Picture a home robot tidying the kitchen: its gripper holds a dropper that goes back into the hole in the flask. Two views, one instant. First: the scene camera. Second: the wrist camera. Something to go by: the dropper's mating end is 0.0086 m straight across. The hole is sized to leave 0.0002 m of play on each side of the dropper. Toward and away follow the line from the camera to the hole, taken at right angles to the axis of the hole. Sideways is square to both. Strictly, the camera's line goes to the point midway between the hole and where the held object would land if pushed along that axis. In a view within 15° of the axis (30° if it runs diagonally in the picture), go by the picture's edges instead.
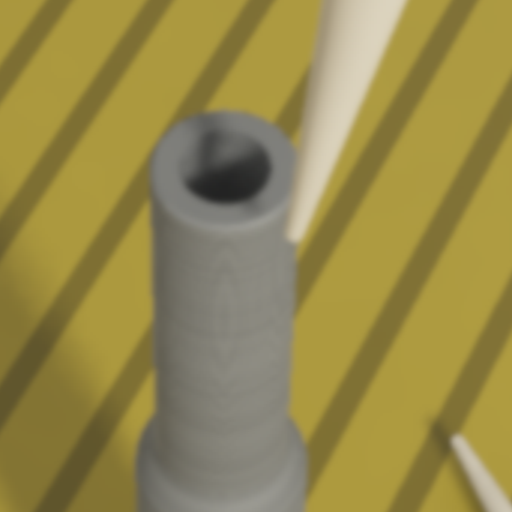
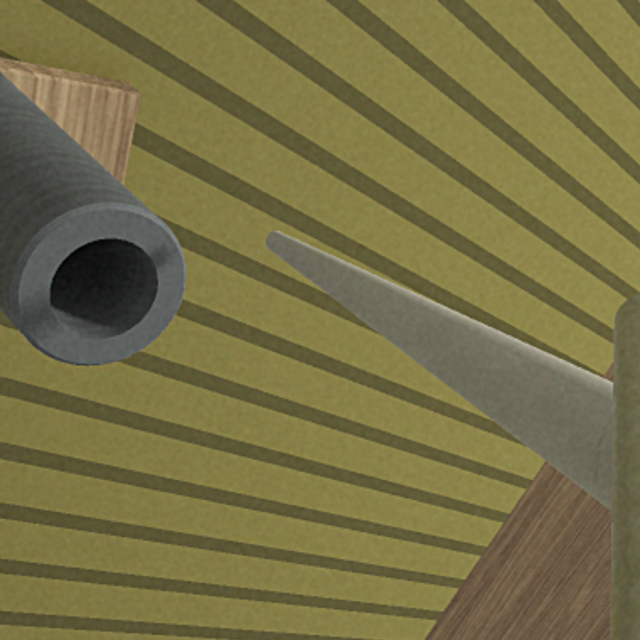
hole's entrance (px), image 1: (225, 167)
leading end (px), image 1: (293, 233)
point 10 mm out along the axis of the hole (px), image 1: (225, 103)
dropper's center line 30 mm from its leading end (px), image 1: (353, 31)
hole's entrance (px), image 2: (105, 290)
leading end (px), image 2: (275, 241)
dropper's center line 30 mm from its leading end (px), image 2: (517, 386)
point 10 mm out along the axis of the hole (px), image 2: (168, 353)
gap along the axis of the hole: 5.3 mm
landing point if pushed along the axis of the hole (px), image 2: (240, 211)
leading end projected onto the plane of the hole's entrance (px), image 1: (292, 266)
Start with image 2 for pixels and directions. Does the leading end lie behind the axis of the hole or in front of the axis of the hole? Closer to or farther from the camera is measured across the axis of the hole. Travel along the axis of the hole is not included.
behind
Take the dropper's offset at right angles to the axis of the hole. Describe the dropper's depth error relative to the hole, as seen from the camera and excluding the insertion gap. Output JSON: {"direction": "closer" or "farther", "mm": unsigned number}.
{"direction": "farther", "mm": 4.1}
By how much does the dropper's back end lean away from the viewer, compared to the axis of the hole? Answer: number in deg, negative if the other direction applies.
-5
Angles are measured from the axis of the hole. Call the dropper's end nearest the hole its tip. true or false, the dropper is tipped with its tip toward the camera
false
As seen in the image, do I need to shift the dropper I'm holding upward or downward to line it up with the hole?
downward
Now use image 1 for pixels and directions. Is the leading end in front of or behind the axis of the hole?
in front
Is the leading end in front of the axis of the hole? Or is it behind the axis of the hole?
in front
